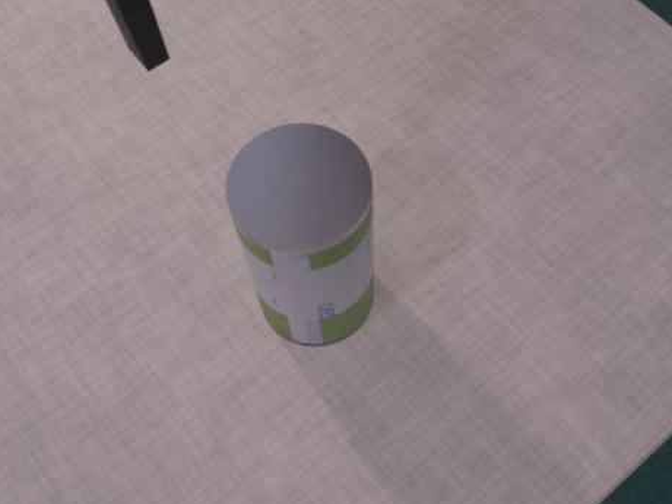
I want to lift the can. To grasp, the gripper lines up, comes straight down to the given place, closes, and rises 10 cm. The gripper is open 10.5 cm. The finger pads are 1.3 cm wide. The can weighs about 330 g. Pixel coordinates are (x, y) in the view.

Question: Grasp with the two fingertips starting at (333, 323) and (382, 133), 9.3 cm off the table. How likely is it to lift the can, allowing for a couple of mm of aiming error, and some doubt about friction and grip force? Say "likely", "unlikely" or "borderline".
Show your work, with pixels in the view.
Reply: Way in: clear.
The fingers overlap it by 2.9 cm from their tips.
They meet a corner or a slope.
That's too steep for friction to hold.
Answer: unlikely
